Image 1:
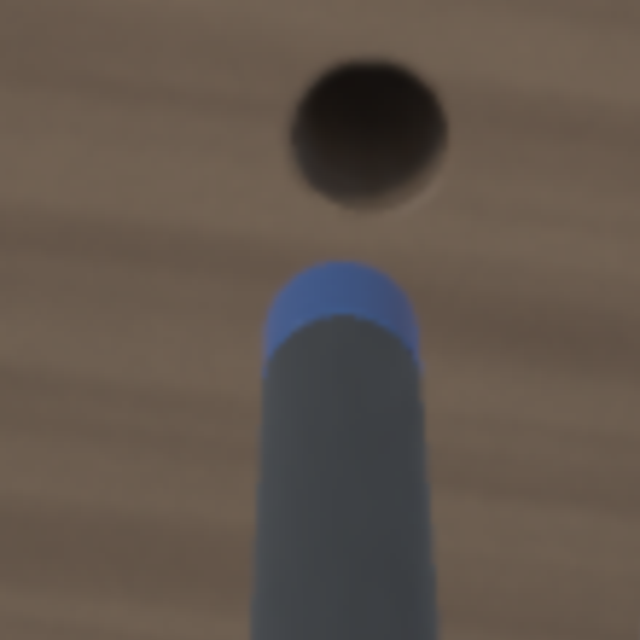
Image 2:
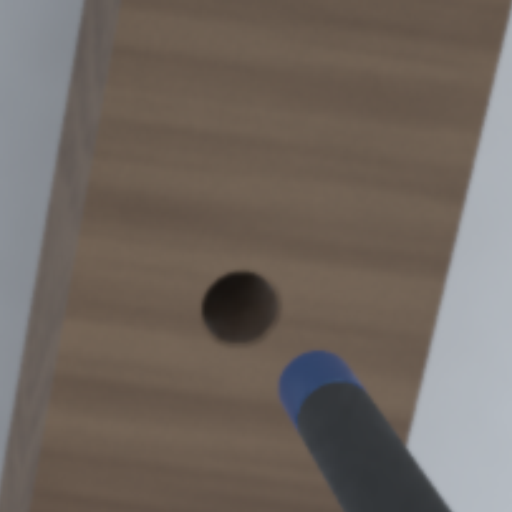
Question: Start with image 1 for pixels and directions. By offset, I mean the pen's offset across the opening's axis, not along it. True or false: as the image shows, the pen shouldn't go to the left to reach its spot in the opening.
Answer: True

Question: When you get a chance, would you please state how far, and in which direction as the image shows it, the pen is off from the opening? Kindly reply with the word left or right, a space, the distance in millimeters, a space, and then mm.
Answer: left 1.5 mm

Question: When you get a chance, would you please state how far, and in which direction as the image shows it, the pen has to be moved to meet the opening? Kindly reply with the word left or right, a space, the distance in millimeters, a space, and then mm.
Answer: right 1.5 mm

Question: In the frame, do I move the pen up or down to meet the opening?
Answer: up
